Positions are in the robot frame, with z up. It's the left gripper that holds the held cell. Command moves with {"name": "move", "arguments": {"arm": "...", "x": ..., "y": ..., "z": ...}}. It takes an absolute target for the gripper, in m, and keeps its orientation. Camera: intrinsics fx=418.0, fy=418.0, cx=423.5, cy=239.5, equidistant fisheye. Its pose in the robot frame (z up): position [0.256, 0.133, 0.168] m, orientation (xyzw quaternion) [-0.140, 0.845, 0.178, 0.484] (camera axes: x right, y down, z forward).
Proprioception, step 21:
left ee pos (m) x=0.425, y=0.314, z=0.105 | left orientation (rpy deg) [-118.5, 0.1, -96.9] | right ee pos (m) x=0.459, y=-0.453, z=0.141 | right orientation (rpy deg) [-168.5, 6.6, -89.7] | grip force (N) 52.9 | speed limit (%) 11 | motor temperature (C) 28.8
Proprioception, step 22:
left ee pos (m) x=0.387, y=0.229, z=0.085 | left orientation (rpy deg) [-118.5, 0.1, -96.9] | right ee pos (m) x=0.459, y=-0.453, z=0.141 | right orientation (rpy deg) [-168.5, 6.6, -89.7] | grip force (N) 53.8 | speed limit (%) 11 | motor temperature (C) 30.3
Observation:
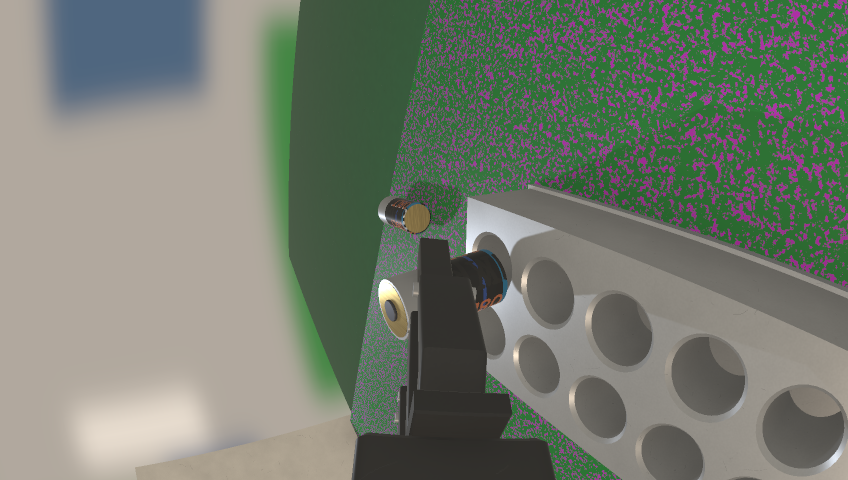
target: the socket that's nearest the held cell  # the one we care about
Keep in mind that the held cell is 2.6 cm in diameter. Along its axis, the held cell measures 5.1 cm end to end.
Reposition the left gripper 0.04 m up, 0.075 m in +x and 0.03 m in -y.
{"name": "move", "arguments": {"arm": "left", "x": 0.462, "y": 0.199, "z": 0.125}}
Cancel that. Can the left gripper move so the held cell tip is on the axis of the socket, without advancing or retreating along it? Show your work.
Now at x=0.387, y=0.229, z=0.085
Move by x=0.009, y=0.000, z=0.000
x: 0.387 + 0.009 = 0.396
y: 0.229 + 0.000 = 0.229
z: 0.085 + 0.000 = 0.085
So: {"name": "move", "arguments": {"arm": "left", "x": 0.396, "y": 0.229, "z": 0.085}}
